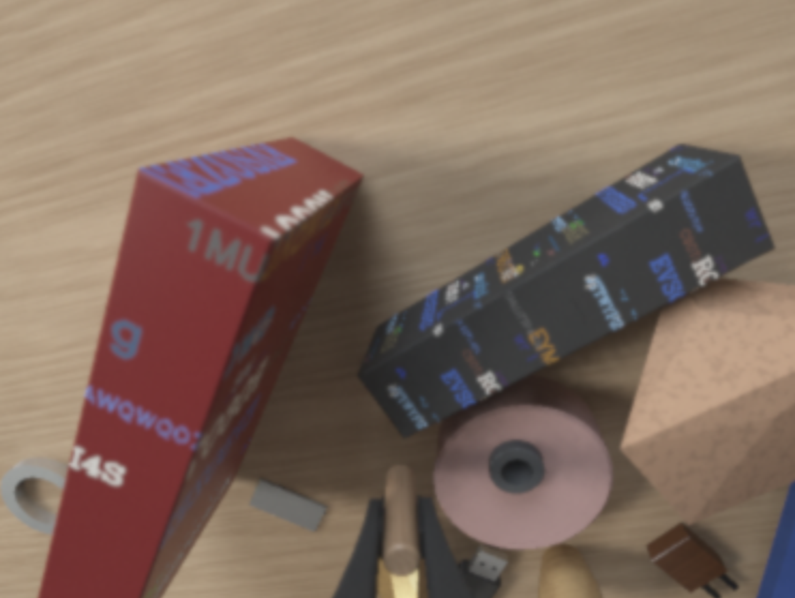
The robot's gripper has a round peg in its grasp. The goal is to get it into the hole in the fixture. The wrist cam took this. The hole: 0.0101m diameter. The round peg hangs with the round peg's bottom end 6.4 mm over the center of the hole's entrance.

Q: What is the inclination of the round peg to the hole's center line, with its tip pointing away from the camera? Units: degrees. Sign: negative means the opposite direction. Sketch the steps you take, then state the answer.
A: Tip at [400, 476]
30 mm back along its center line: [401, 524]
If it were straight, that would be at [388, 543]
The difference has a component of 17.8 px closer to the camera
At about 2.94 px/mm, that's 17.8 / 2.94 = 6.1 mm
Its tail end leans asin(6.1 / 30) = 12° that way, so its tip points farther from the camera
Answer: 12

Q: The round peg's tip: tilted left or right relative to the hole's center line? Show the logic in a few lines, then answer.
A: Tip at [400, 476]
30 mm back along its center line: [401, 524]
If it were straight, that would be at [388, 543]
The difference has a component of 13.3 px right
At about 3.78 px/mm, that's 13.3 / 3.78 = 3.5 mm
Its tail end leans asin(3.5 / 30) = 7° that way, so its tip points left
Answer: Left

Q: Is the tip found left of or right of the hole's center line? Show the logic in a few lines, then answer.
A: Tip at [400, 476], hole at [516, 472]
Gap along the axis ≈ 6.4 mm
Pushed straight in, it lands at [402, 464]
Its miss has a component of 114.5 px left
Scale that way ≈ 3.14 px/mm
Offset = 114.5 / 3.14 = 36.5 mm
Answer: Left
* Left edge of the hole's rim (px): [500, 471]
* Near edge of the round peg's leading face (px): [400, 465]
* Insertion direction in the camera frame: [0.09, -0.46, 0.88]
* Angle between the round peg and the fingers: 0°
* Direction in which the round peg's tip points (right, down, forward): [-0.02, -0.27, 0.96]
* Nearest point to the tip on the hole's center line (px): [518, 484]
